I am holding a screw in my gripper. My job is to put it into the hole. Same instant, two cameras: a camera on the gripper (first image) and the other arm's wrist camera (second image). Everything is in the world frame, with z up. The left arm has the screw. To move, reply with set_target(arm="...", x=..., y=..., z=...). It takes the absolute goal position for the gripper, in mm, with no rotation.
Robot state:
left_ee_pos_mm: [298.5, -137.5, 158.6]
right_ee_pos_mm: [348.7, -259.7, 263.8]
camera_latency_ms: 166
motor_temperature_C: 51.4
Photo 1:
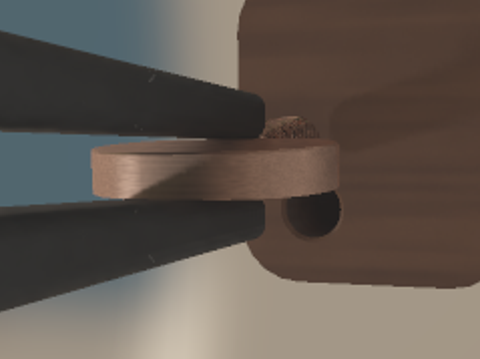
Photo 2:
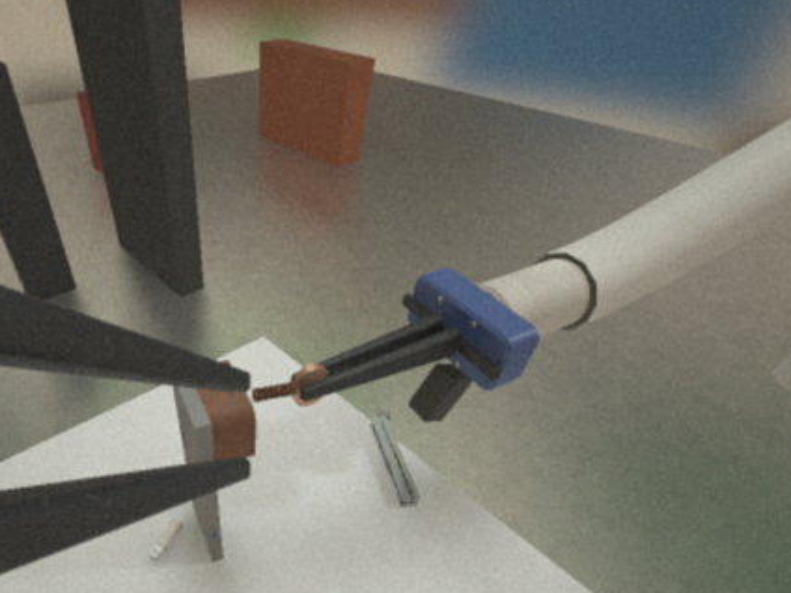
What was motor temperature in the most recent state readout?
51.4 C
